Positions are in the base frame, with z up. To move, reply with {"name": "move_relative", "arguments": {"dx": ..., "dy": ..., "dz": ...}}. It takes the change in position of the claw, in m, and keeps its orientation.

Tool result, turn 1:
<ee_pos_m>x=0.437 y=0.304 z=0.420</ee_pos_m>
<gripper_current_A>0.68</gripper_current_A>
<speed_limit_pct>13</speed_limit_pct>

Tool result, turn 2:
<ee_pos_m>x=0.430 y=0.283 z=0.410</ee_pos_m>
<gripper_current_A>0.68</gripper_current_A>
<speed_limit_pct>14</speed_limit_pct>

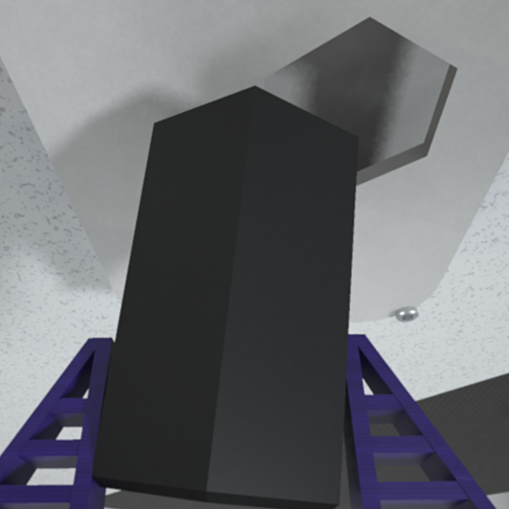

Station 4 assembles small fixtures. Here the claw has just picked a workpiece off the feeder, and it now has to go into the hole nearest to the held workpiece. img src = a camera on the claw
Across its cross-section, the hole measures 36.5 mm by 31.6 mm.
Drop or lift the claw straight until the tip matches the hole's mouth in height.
{"name": "move_relative", "arguments": {"dx": 0.000, "dy": 0.000, "dz": -0.011}}
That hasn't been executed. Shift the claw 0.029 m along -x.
{"name": "move_relative", "arguments": {"dx": -0.029, "dy": 0.000, "dz": 0.000}}
